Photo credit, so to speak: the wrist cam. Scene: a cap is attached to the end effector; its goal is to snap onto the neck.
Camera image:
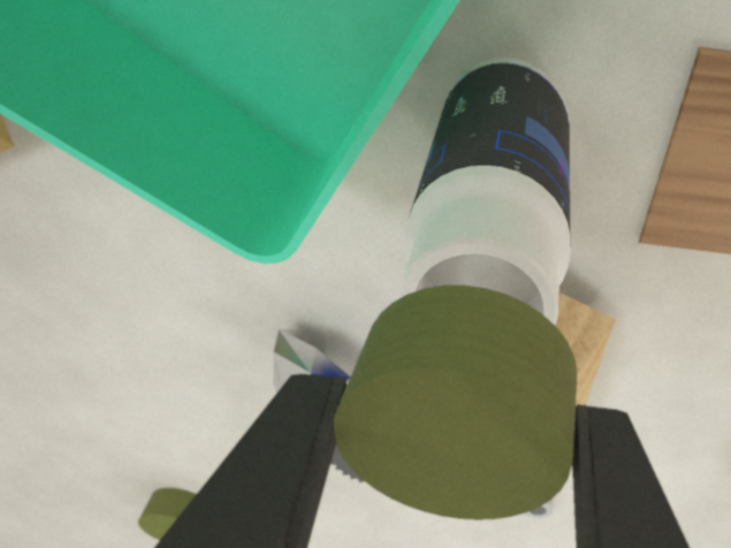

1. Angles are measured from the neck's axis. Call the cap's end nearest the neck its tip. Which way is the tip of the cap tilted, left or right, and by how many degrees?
Right, 3 degrees

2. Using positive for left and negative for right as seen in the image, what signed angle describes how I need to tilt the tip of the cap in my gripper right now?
3°

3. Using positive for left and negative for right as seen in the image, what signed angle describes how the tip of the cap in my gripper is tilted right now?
-3°

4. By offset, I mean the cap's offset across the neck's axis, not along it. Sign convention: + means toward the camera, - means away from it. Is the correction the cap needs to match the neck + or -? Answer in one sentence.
The correction is -.
